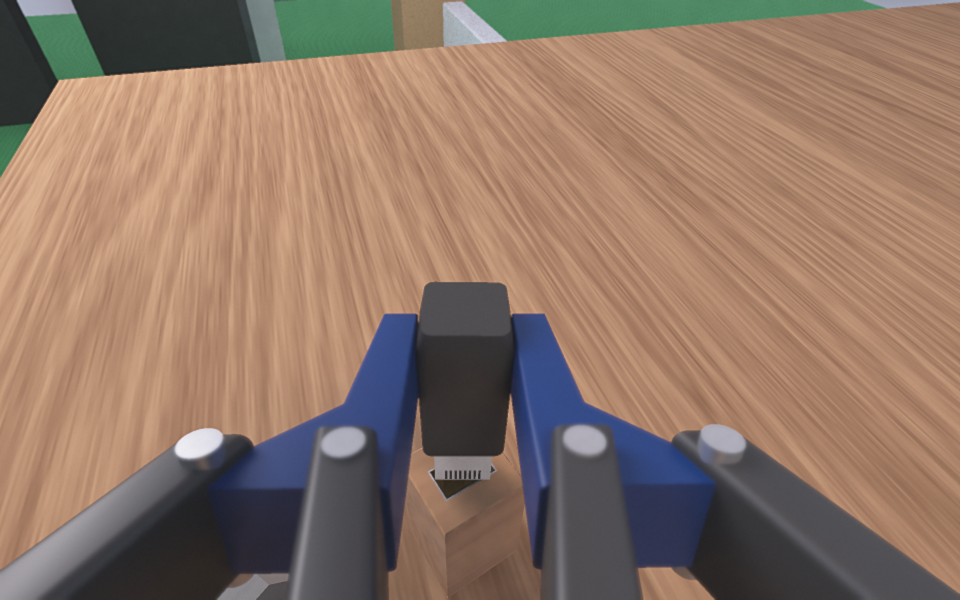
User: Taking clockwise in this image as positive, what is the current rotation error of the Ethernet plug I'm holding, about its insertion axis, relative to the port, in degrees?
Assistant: +32°

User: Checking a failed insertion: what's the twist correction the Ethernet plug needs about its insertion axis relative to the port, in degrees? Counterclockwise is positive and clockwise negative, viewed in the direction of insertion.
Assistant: 32°

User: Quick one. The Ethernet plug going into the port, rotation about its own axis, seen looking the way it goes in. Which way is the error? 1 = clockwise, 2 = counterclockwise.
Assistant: 1
